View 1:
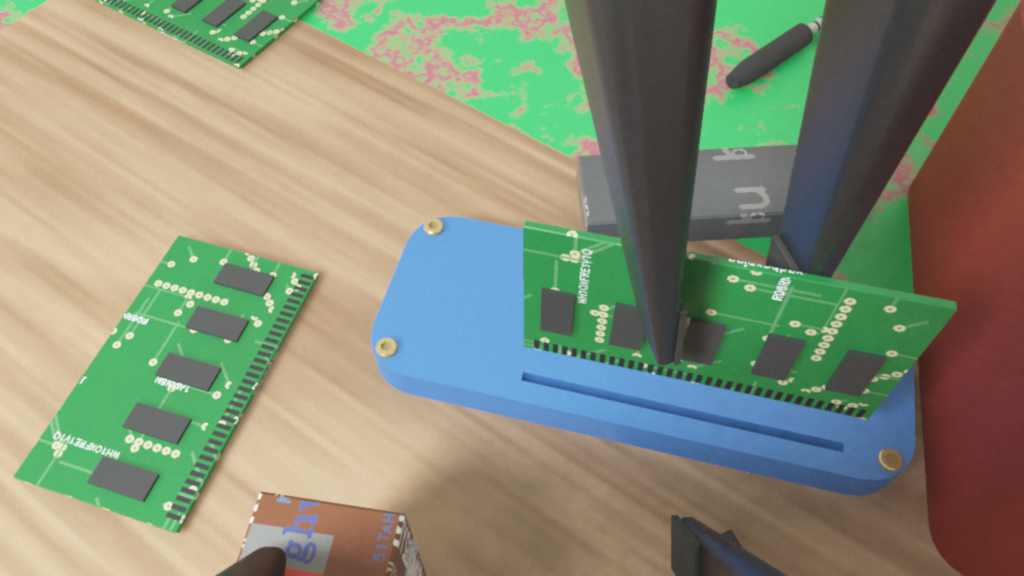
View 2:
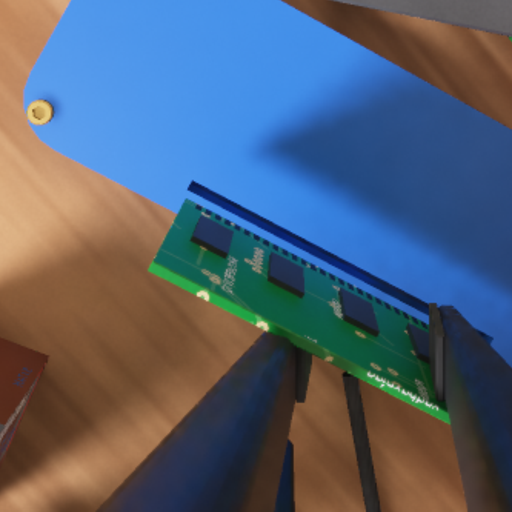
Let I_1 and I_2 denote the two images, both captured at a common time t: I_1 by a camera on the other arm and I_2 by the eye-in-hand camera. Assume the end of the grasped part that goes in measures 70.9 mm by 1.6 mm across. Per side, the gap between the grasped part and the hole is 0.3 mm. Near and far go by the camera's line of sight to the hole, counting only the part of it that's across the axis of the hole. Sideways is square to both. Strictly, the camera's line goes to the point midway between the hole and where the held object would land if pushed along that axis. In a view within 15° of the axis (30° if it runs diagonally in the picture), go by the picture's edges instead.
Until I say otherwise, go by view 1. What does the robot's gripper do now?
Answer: It's lined up and straight, so guide it straight in.
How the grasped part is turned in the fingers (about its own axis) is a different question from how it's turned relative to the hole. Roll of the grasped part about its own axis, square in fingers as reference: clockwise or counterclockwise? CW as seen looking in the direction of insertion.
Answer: clockwise
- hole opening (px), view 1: [678, 410]
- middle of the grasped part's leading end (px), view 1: [690, 379]
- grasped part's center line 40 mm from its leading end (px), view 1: [730, 267]
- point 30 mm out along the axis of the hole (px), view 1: [703, 343]
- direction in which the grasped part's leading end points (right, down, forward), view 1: [0.02, 0.56, 0.83]
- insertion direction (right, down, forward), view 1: [0.01, 0.56, 0.83]
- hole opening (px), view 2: [344, 265]
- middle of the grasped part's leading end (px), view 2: [350, 288]
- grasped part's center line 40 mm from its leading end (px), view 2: [368, 374]
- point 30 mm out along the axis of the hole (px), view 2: [355, 316]
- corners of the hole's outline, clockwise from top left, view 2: [195, 182], [490, 336], [485, 345], [190, 191]
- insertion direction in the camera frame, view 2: [-0.11, -0.06, 0.99]
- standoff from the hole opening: 14.9 mm
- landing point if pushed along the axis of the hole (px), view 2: [345, 265]
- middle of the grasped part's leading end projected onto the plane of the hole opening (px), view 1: [679, 410]
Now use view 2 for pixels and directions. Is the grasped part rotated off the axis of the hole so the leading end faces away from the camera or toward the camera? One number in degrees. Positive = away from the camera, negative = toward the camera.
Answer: 0
